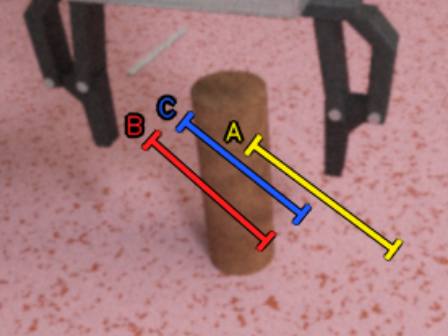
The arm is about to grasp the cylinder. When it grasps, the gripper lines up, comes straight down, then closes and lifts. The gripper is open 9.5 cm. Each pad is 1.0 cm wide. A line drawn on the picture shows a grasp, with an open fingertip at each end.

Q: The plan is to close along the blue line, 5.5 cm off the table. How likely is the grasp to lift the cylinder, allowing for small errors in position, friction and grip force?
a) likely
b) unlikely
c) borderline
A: a
